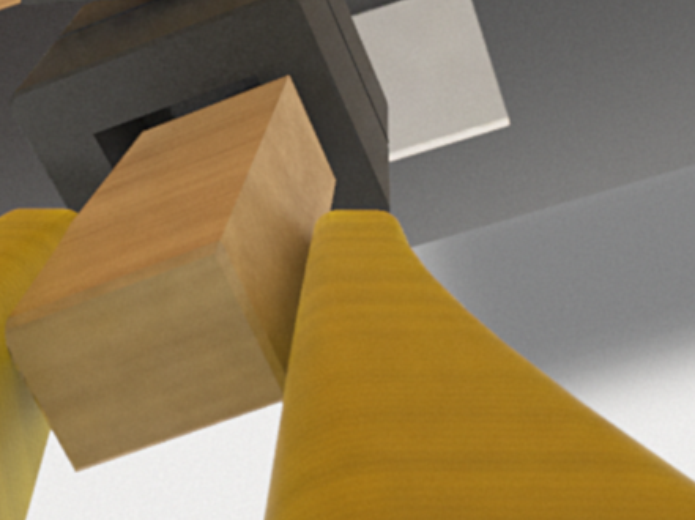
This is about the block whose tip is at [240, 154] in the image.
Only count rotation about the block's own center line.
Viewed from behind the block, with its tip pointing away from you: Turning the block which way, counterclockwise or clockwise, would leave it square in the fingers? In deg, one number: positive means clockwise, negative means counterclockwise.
+22
